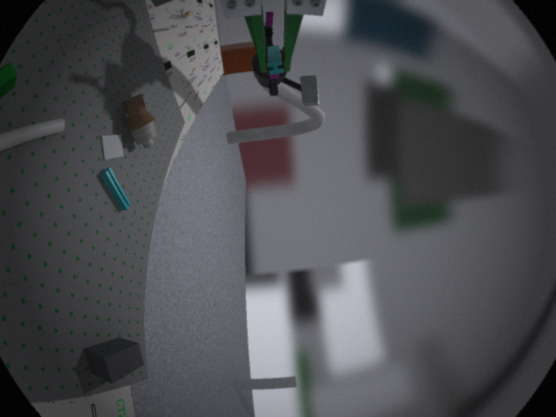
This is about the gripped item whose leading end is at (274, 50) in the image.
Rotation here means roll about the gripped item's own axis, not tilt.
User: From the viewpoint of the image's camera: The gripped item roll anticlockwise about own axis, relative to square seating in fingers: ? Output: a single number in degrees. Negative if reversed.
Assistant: 10

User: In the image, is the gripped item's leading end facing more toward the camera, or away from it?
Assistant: away
